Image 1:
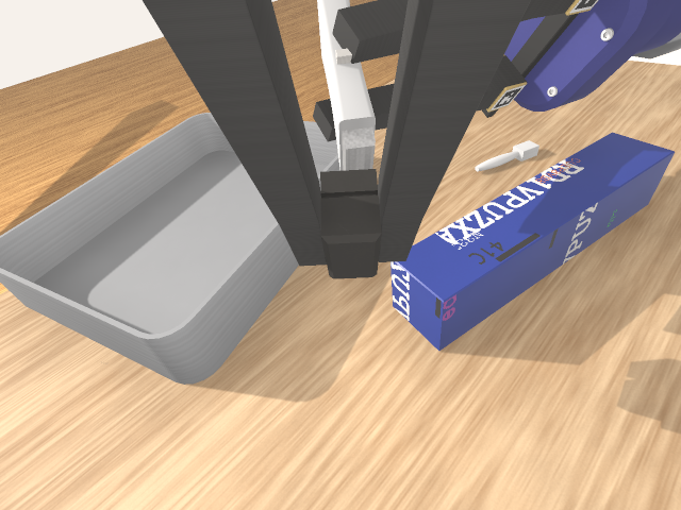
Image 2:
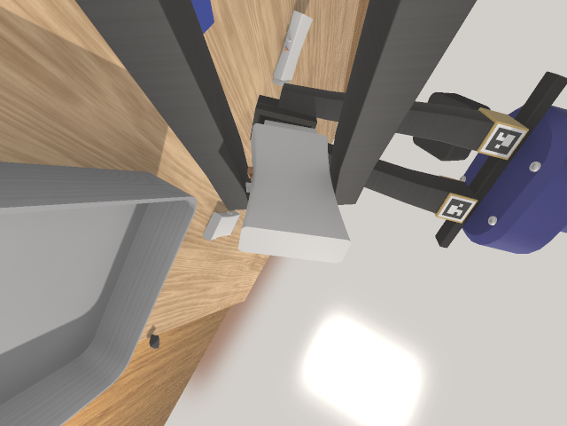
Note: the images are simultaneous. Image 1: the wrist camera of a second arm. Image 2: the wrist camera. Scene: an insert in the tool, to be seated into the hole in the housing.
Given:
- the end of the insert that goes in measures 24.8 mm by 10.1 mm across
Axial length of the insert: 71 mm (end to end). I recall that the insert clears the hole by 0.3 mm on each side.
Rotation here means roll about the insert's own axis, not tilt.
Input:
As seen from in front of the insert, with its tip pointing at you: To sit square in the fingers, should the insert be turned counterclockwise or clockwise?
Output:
clockwise

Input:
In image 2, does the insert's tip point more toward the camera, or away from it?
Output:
away

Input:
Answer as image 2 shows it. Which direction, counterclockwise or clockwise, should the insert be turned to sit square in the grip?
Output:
counterclockwise
